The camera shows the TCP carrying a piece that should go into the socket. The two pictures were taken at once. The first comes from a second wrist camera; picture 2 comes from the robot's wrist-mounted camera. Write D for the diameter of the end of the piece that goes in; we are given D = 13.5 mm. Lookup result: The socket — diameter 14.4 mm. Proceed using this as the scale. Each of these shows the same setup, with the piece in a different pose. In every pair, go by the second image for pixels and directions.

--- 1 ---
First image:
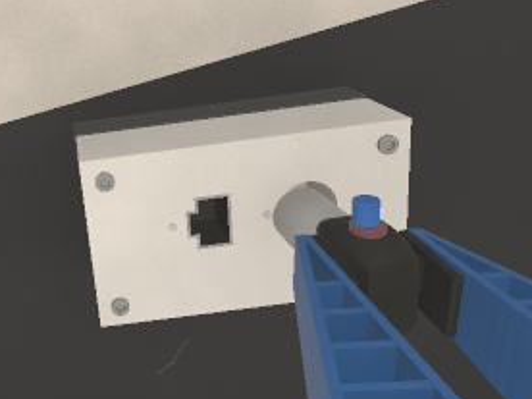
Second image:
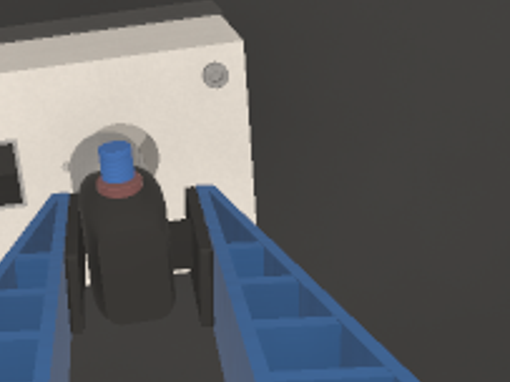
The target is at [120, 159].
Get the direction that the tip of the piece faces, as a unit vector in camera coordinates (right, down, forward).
[-0.07, -0.32, 0.94]

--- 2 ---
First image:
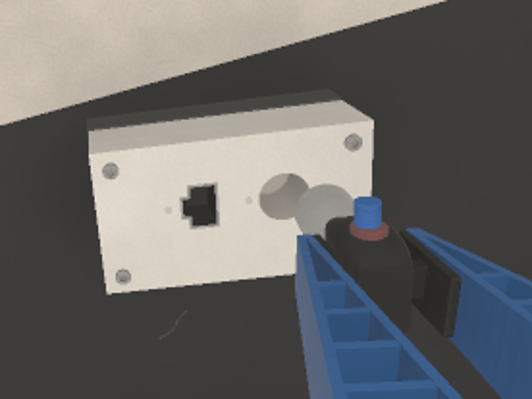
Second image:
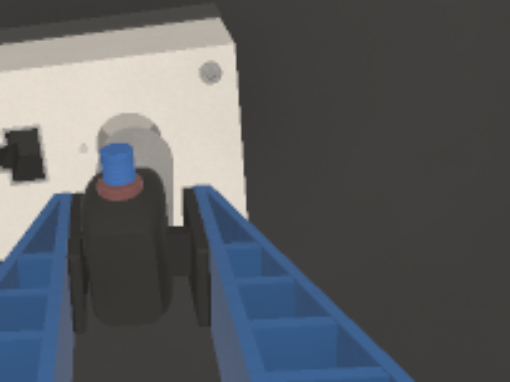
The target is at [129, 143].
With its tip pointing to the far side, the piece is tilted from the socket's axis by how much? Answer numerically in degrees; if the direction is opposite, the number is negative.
0
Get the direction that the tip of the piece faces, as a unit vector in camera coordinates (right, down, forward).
[0.09, -0.36, 0.93]

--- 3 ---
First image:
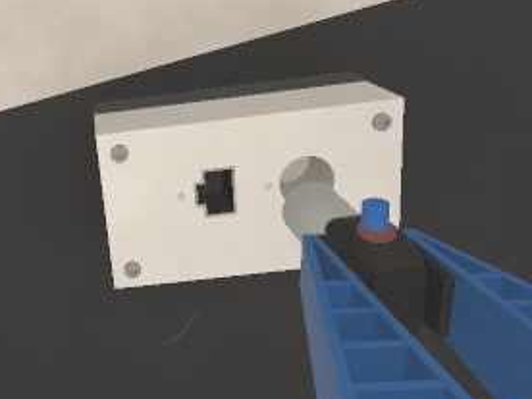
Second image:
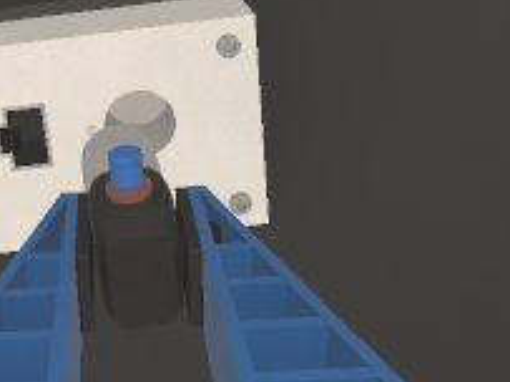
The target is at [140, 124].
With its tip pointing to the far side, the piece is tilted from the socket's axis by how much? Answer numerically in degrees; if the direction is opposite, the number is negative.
-4
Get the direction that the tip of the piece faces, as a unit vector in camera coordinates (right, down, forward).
[-0.05, -0.38, 0.93]

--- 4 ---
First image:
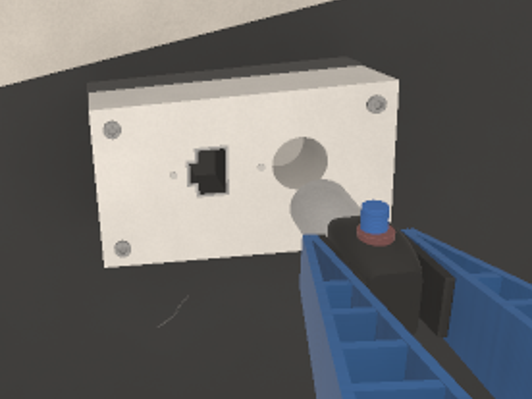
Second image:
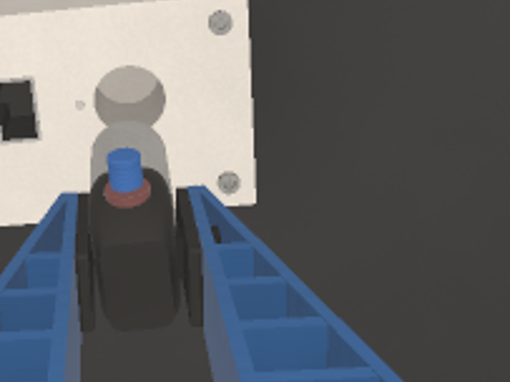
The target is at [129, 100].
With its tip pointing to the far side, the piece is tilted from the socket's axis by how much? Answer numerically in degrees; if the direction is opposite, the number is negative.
-5
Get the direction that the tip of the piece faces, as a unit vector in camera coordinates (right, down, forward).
[0.02, -0.41, 0.91]

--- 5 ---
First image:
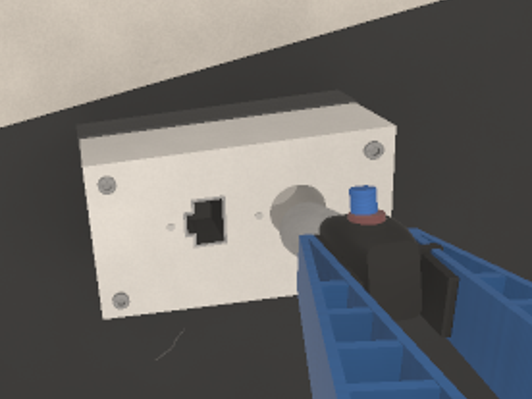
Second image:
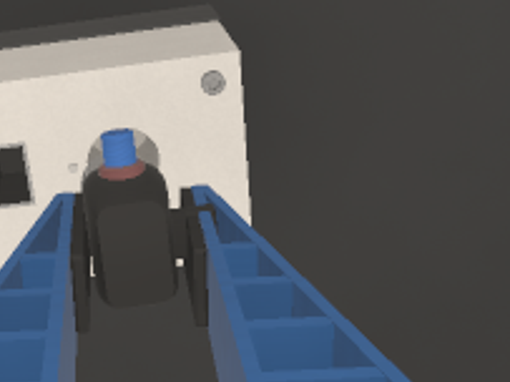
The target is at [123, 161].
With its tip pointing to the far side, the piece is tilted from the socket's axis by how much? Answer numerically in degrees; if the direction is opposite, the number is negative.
+12
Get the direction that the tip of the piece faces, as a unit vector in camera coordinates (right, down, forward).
[-0.02, -0.15, 0.99]
